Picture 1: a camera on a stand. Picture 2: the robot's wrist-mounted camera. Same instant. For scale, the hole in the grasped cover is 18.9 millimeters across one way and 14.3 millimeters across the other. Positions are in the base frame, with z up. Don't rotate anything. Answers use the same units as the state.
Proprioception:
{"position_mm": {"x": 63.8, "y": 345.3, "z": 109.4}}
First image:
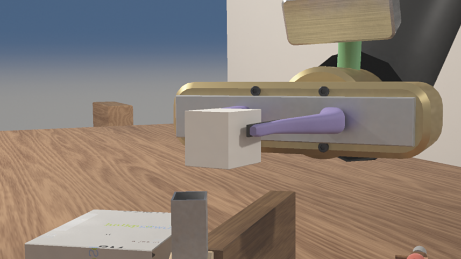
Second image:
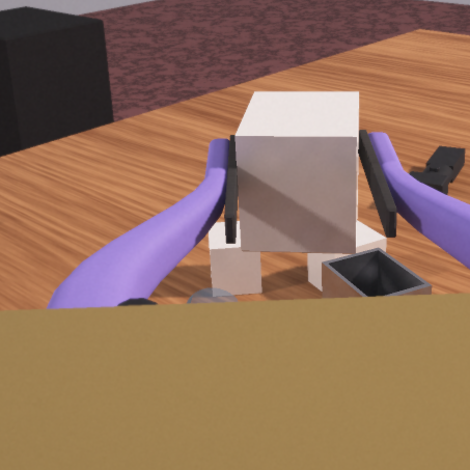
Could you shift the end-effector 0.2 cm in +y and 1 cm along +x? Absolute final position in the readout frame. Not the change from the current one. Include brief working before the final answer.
Now at {"x": 63.8, "y": 345.3, "z": 109.4}
Move by {"x": 10.0, "y": 2.0, "z": 0.0}
x: 63.8 + 10.0 = 73.8
y: 345.3 + 2.0 = 347.3
z: 109.4 + 0.0 = 109.4
=> {"x": 73.8, "y": 347.3, "z": 109.4}
